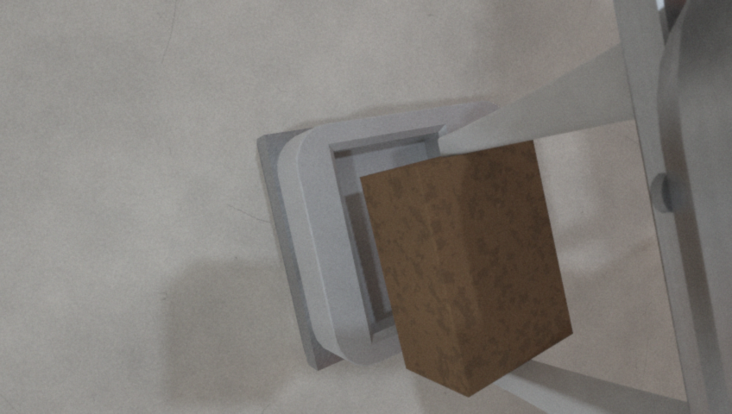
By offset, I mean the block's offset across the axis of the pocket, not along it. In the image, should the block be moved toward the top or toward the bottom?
Top

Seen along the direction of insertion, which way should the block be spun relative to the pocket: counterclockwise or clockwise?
It should be spun clockwise.

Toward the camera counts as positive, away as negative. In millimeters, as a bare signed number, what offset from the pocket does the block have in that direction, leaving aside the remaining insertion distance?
-2.2
